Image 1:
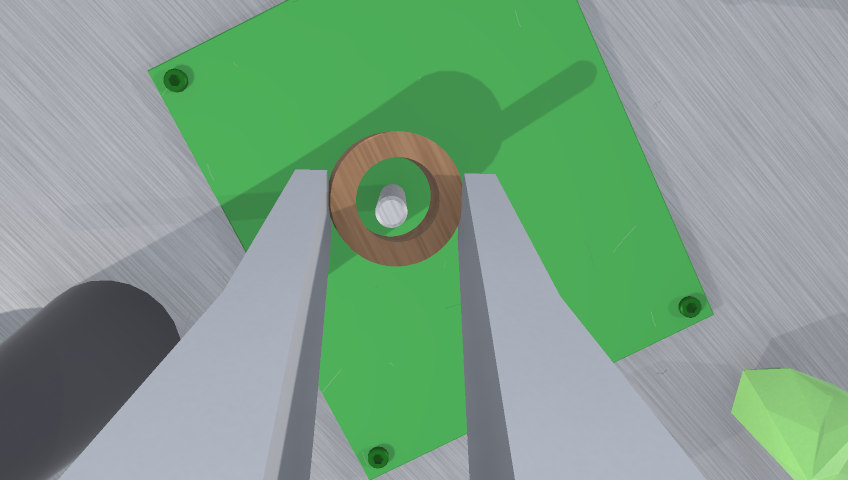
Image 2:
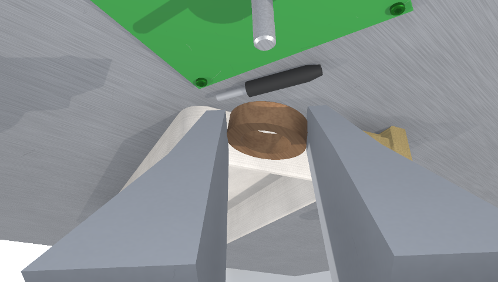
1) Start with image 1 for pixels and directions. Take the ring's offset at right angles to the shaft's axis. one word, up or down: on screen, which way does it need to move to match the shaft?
down
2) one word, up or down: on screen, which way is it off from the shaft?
up
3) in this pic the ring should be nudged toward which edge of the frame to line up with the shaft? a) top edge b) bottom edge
b
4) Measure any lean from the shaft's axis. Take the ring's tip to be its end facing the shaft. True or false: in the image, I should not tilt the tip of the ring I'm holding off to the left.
True
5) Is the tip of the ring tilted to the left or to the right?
The tip is tilted to the left.
